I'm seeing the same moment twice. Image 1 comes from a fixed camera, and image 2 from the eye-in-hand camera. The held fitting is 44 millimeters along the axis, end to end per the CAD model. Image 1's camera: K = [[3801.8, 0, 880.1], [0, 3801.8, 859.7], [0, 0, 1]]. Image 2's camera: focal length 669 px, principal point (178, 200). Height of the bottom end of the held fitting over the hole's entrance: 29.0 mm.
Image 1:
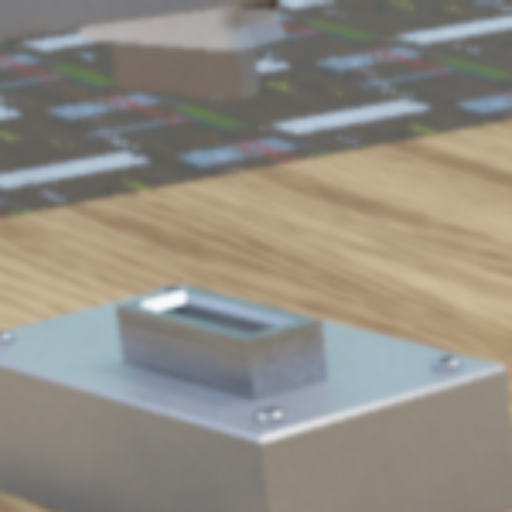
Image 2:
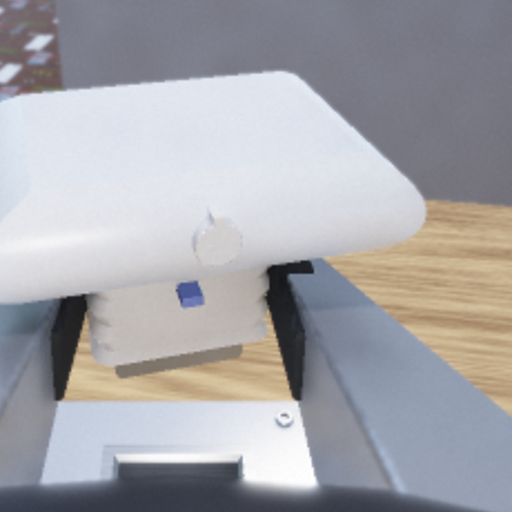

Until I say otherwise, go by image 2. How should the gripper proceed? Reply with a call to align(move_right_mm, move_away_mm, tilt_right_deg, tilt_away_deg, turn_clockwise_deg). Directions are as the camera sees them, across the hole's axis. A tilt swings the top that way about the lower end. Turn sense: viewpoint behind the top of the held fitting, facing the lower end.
align(0.0, 0.2, 0, 0, 14)
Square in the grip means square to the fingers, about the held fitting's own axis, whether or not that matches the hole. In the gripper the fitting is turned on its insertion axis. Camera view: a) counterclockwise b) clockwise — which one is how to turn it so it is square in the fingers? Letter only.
b
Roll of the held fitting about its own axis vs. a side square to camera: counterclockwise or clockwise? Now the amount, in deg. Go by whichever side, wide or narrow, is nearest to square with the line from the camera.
counterclockwise, 14 degrees
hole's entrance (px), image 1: (217, 312)
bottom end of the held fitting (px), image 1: (188, 91)
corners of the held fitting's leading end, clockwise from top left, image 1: (120, 89), (137, 83), (257, 94), (240, 99)
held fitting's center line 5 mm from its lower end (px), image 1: (183, 52)
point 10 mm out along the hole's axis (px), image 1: (207, 237)
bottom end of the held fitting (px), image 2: (178, 361)
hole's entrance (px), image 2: (178, 470)
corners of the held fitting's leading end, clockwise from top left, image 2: (116, 364), (232, 344), (238, 357), (120, 379)
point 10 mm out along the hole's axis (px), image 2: (178, 435)
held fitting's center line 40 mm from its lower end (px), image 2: (178, 149)
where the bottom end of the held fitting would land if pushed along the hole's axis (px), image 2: (178, 471)
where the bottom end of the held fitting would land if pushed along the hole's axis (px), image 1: (216, 312)
